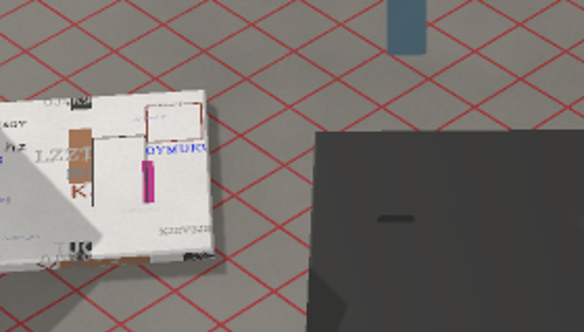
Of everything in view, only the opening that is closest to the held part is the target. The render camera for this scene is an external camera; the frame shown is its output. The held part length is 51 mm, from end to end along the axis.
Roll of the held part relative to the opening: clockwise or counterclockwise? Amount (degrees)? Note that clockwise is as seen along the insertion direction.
0°
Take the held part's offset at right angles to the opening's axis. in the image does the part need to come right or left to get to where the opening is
left
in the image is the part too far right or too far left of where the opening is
too far right
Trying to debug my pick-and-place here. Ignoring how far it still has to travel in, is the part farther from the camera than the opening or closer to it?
Farther
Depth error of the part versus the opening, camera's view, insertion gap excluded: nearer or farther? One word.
farther
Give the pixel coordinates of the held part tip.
[406, 52]
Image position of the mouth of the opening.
[396, 218]
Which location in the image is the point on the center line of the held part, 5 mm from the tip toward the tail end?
[406, 22]
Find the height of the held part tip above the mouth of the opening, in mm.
24 mm
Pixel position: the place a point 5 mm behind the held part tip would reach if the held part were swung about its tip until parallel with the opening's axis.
[406, 22]
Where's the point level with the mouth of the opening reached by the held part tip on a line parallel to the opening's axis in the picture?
[407, 188]
